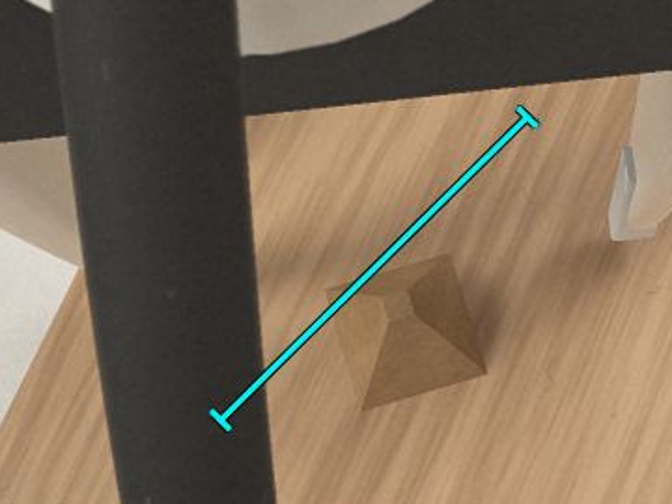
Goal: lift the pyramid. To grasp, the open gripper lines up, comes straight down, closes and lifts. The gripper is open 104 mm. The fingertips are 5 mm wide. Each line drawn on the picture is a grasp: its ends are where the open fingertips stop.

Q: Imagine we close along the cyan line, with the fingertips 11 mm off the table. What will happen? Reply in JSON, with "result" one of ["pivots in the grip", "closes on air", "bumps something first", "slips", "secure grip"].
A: {"result": "slips"}
